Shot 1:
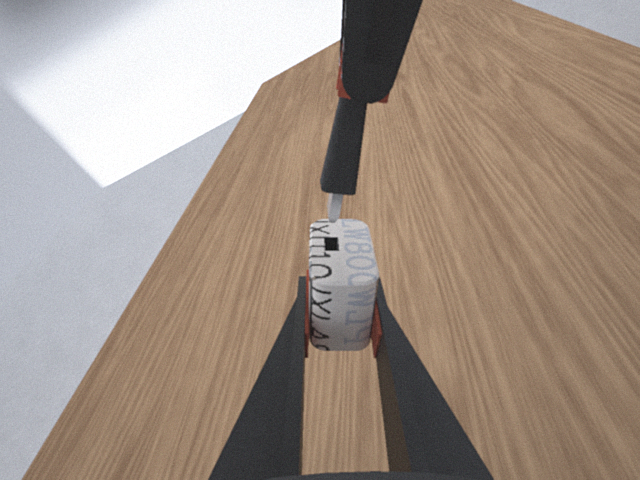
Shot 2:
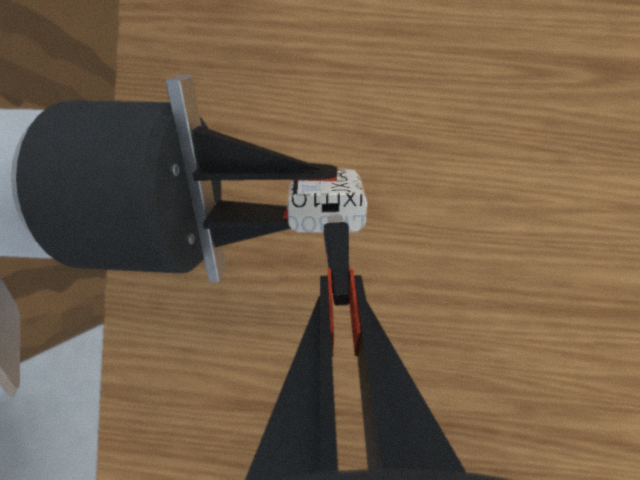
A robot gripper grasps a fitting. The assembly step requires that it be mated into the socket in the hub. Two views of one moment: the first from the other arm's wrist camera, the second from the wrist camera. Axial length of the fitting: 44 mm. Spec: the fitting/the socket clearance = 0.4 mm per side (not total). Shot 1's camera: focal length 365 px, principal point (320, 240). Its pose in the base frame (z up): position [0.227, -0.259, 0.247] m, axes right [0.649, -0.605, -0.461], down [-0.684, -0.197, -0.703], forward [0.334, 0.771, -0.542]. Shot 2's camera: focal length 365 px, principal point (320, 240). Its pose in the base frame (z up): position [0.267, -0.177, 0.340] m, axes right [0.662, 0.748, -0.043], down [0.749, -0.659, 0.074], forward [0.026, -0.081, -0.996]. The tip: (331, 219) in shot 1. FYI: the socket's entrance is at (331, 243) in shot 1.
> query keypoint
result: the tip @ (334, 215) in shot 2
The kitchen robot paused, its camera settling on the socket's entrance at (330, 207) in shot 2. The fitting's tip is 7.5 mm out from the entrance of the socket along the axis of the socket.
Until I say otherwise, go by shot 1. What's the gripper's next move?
Swing the fitting's tail end 7° to the left, pivoting on its tip. Twist it 3° clockwise, as seen from its tail end. Move the fitting 1.3 mm nearer to the camera. Then slide it straight in.
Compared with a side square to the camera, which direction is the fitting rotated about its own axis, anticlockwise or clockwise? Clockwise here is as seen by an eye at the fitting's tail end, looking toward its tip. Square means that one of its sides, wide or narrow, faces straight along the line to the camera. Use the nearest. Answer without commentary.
anticlockwise
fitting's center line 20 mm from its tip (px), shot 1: (343, 153)
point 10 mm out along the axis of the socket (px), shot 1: (332, 214)
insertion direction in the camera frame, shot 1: [-0.01, 0.83, 0.55]
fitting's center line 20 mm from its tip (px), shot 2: (337, 248)
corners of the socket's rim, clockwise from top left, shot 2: (322, 203), (339, 203), (338, 211), (322, 211)
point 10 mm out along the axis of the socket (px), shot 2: (331, 219)
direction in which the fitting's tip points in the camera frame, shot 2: [-0.02, -0.64, 0.77]
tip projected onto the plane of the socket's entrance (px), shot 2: (333, 207)
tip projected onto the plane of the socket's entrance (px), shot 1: (330, 241)
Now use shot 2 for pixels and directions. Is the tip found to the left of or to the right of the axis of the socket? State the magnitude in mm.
right, 1.3 mm
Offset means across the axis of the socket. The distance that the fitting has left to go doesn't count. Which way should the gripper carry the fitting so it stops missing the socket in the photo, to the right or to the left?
It should carry it to the left.
